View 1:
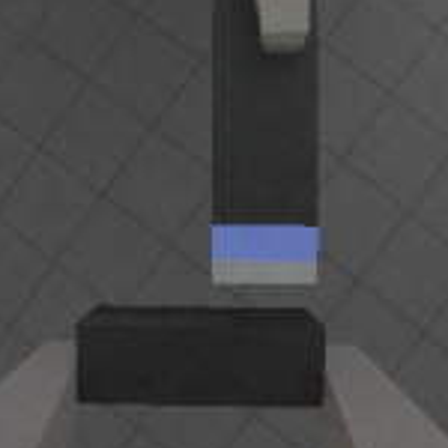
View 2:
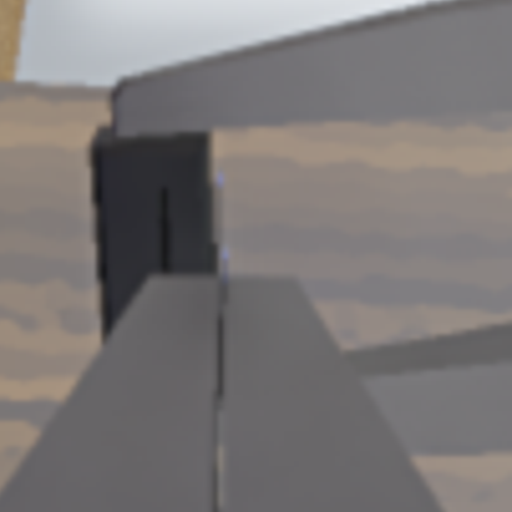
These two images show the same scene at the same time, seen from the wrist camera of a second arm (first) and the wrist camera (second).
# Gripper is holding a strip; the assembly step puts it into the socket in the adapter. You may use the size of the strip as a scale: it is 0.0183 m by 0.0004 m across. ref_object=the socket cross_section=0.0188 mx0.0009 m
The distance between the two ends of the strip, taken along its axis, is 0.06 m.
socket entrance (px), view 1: (231, 313)
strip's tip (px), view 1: (264, 283)
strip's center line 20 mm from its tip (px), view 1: (265, 167)
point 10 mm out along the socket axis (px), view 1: (232, 259)
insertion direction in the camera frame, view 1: [-0.01, 0.99, 0.11]
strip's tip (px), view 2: (222, 226)
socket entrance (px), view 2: (165, 249)
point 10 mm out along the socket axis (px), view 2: (161, 270)
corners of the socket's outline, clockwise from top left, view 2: (159, 190), (165, 190), (171, 307), (165, 307)
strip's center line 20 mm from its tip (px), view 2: (222, 270)
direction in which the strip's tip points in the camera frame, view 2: [-0.02, -0.27, 0.96]
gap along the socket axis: 6.4 mm
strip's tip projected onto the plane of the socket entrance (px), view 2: (223, 215)
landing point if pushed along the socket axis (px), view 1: (263, 320)
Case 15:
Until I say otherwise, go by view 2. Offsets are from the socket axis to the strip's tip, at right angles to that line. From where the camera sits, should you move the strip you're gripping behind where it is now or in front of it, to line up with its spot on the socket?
Behind
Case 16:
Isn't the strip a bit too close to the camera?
Yes
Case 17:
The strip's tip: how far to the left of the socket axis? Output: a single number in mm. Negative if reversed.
-8.2
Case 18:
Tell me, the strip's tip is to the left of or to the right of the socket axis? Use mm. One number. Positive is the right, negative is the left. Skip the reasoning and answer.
8.2
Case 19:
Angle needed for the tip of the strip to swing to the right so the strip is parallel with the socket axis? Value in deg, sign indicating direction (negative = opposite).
1
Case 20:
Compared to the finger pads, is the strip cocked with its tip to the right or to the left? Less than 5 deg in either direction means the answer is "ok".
ok
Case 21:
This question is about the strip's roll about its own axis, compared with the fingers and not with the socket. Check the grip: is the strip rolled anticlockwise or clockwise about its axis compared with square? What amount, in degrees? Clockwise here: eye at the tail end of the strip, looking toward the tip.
anticlockwise, 1 deg
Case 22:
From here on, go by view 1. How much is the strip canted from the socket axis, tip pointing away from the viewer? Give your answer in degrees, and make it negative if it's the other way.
1
